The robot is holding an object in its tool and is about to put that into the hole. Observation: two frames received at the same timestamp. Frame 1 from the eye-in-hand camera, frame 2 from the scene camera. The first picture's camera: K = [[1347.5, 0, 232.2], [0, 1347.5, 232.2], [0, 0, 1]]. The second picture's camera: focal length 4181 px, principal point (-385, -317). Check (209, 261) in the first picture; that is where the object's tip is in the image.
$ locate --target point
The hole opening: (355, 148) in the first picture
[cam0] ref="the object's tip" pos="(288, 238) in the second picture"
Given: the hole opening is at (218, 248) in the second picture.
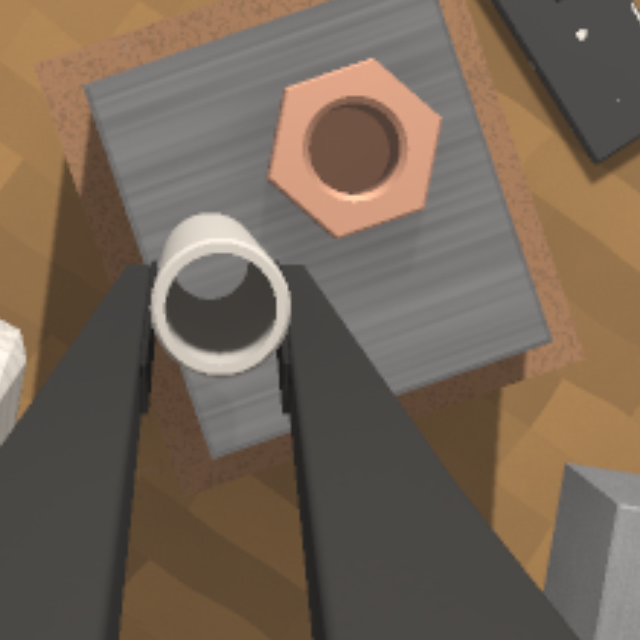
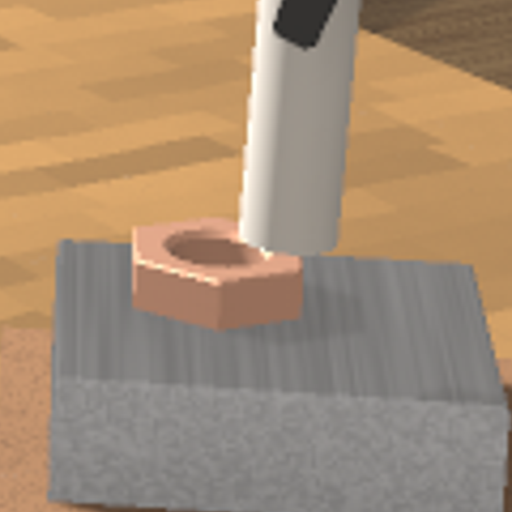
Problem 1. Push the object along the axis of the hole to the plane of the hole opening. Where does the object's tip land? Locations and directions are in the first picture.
(210, 257)

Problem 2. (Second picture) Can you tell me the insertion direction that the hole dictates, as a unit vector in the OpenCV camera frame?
[-0.02, 0.98, 0.22]

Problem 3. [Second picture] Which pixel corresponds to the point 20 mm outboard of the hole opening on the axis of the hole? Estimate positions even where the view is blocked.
(225, 118)

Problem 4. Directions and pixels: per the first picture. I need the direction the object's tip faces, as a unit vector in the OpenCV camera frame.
[-0.03, -0.05, 1.00]

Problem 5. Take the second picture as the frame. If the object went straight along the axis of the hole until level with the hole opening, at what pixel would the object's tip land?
(283, 316)

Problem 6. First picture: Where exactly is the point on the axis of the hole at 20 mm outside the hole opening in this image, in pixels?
(370, 144)

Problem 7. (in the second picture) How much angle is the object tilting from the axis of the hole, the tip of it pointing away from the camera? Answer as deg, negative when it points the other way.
-1

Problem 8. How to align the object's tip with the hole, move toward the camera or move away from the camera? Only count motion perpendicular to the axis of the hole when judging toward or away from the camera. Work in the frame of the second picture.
Away

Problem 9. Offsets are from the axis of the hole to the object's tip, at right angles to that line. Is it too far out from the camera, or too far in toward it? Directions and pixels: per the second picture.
Too far in toward the camera, 25.6 mm.

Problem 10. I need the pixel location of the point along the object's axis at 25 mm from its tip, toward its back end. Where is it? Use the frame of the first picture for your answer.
(213, 276)

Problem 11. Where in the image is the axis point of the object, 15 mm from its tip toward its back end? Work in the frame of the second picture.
(297, 136)

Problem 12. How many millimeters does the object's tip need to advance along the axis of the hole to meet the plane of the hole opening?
11.6 mm

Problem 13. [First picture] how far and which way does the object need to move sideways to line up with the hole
22.0 mm right

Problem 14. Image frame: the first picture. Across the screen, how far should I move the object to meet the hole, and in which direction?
22.0 mm to the right
